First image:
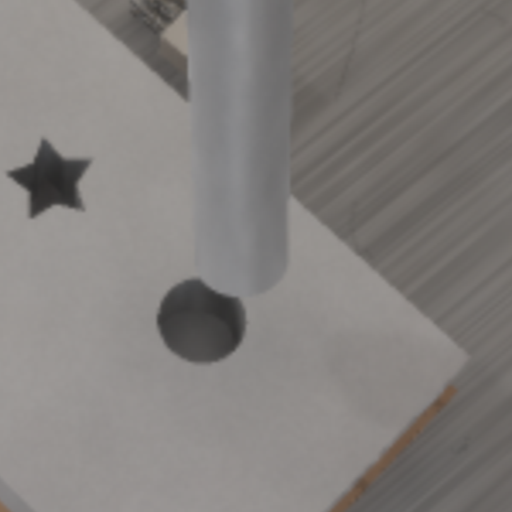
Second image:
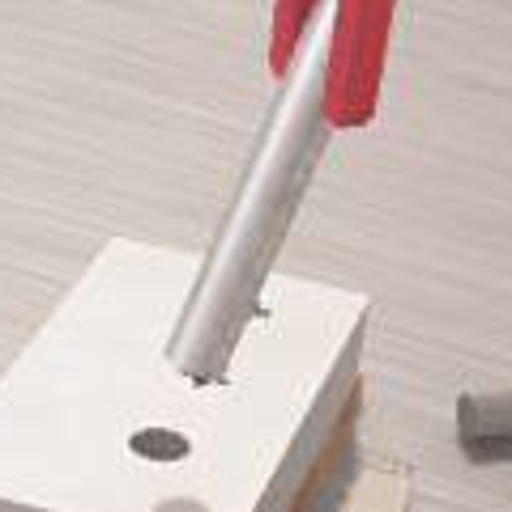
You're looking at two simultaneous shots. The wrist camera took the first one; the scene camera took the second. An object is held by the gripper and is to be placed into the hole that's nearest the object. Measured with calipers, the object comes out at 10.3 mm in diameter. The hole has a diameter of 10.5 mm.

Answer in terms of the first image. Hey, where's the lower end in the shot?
(241, 260)

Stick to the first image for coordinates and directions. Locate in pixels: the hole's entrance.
(202, 320)

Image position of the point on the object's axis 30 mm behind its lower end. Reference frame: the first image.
(240, 71)

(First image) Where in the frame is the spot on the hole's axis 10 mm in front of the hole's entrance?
(208, 297)

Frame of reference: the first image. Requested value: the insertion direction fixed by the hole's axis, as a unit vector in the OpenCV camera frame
[0.00, 0.32, 0.95]

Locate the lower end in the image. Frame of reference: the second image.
(192, 365)

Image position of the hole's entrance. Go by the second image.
(160, 444)

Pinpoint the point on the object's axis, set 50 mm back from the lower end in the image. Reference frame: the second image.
(321, 72)

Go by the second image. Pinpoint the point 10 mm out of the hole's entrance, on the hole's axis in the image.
(165, 391)

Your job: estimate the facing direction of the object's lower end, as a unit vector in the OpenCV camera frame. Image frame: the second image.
[-0.39, 0.87, 0.31]

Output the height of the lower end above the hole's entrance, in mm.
16 mm

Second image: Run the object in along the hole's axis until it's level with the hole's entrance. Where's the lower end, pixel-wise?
(182, 452)

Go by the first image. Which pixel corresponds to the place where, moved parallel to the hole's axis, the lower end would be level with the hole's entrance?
(229, 300)

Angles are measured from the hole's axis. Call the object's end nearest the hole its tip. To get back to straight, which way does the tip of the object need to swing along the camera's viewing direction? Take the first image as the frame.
Away from the camera

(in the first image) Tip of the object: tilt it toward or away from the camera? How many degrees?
Away, 20°

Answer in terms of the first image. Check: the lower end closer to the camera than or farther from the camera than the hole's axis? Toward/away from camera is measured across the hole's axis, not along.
Farther

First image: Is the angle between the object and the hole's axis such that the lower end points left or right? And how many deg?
Right, 10 deg

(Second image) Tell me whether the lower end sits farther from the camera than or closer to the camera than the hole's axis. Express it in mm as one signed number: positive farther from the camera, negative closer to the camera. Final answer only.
-2
